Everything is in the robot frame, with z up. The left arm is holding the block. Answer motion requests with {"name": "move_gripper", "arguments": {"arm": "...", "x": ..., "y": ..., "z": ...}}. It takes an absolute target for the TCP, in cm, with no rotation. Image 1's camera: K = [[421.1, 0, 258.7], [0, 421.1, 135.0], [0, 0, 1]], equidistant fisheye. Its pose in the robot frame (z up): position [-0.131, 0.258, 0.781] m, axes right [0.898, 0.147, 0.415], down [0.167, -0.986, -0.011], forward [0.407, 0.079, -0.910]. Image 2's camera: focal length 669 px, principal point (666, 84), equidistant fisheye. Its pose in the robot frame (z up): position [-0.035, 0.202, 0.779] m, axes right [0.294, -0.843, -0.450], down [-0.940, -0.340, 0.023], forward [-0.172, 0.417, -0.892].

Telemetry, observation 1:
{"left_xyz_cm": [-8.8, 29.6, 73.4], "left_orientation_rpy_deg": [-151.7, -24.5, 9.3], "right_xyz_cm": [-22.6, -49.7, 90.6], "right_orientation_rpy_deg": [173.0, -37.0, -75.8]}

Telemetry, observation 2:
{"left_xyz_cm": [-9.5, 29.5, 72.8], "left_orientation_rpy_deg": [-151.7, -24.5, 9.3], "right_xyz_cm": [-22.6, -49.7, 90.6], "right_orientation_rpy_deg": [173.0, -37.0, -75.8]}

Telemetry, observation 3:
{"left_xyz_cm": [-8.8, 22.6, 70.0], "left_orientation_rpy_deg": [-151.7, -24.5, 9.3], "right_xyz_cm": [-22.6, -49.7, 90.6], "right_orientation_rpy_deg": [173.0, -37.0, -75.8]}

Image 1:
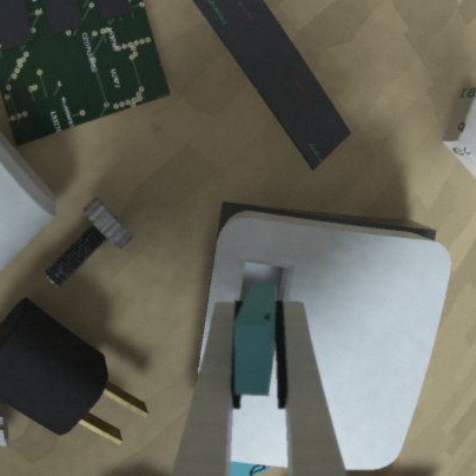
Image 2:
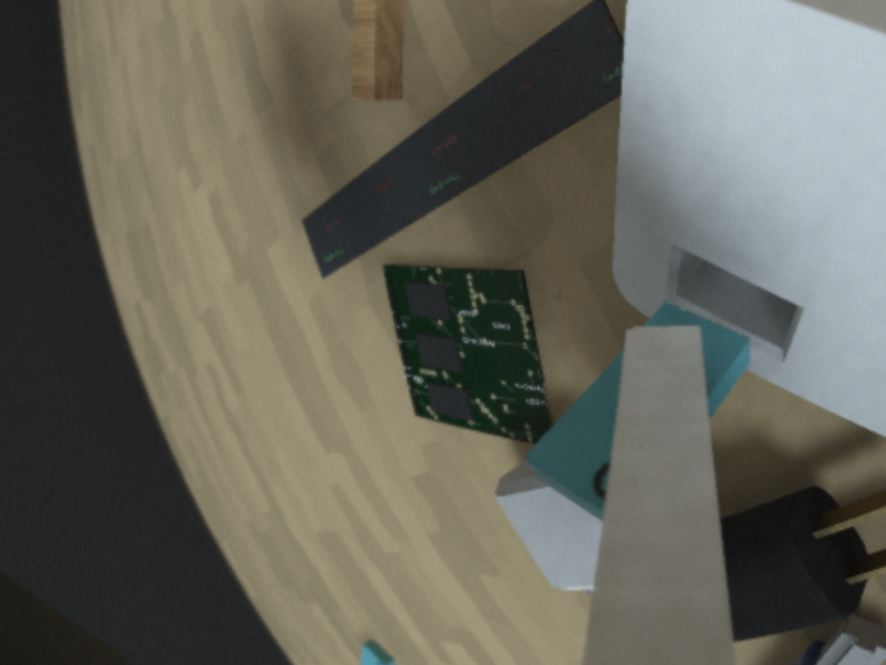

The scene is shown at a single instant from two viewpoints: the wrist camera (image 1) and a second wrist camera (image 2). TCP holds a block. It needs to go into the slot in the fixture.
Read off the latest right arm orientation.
[173.0, -37.0, -75.8]
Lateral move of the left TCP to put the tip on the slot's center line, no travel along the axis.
{"name": "move_gripper", "arguments": {"arm": "left", "x": -8.9, "y": 22.6, "z": 70.0}}
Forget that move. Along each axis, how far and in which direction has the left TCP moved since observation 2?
[0.7, -6.9, -2.8]
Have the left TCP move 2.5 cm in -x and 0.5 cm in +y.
{"name": "move_gripper", "arguments": {"arm": "left", "x": -11.3, "y": 23.1, "z": 70.0}}
